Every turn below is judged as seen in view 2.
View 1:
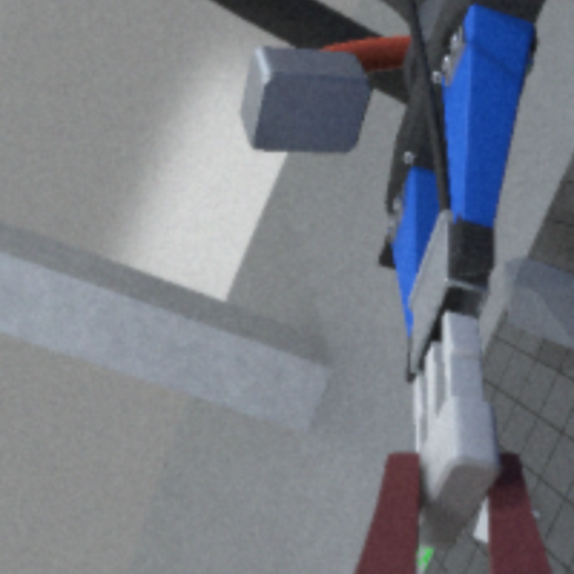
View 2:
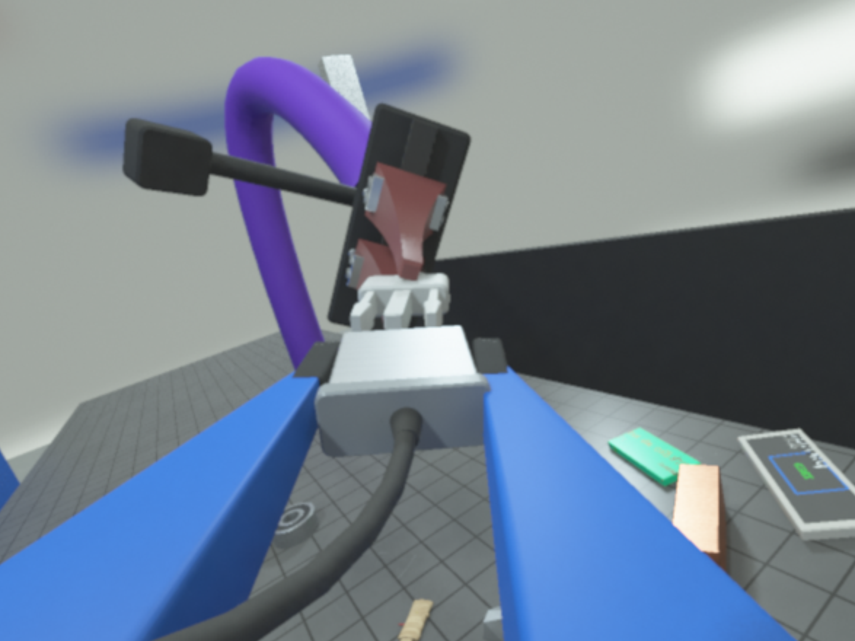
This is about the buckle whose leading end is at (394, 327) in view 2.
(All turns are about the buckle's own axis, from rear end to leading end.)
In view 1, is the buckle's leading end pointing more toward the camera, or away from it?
away

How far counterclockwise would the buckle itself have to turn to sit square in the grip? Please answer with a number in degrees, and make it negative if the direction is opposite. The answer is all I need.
-19

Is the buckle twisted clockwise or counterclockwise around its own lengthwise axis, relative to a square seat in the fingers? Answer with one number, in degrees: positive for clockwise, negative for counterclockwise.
-19
